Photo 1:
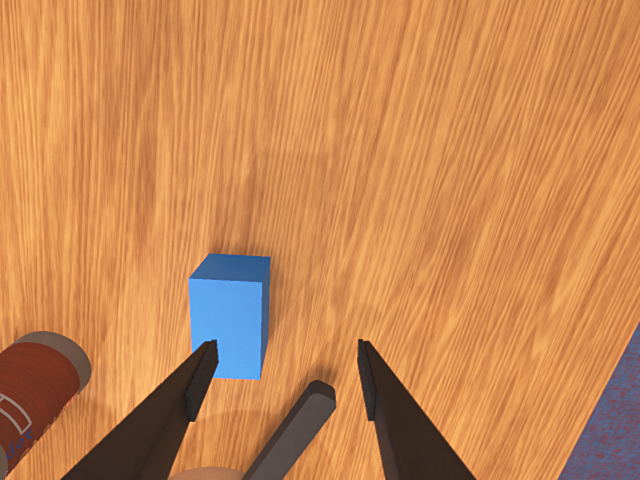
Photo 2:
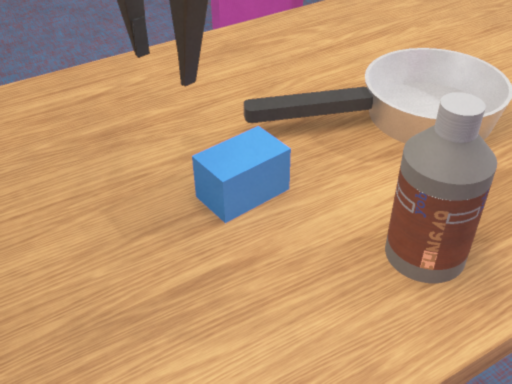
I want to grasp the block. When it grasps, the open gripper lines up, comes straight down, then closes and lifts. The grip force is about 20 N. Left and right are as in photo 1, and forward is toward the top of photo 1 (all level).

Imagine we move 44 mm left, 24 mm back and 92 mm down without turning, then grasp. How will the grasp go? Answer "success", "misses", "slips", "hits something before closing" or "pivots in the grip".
success
